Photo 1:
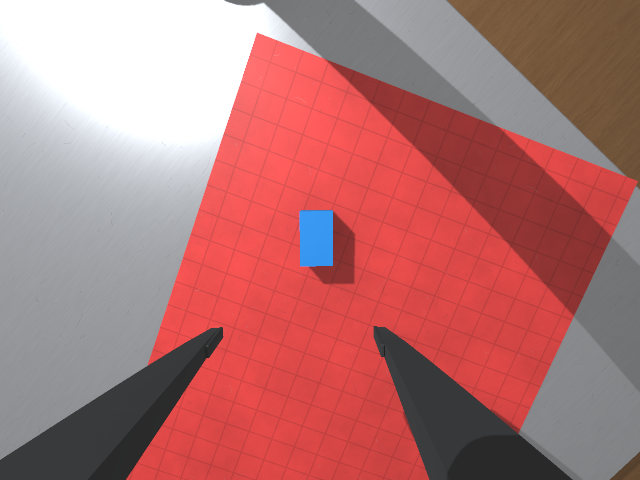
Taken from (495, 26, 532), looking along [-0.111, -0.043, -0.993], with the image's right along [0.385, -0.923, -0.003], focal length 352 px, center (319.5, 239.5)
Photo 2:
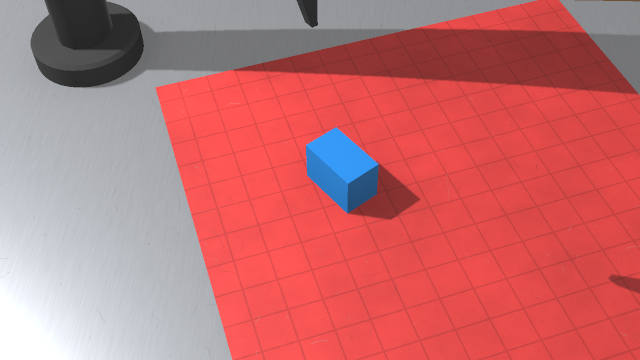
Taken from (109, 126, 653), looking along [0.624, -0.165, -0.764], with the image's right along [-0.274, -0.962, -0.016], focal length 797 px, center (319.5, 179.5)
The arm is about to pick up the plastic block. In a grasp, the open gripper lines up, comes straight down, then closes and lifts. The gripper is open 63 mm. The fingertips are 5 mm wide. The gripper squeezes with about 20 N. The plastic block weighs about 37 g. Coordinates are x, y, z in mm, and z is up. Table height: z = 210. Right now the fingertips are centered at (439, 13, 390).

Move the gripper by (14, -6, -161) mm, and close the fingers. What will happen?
It's held firmly, and lifts cleanly.
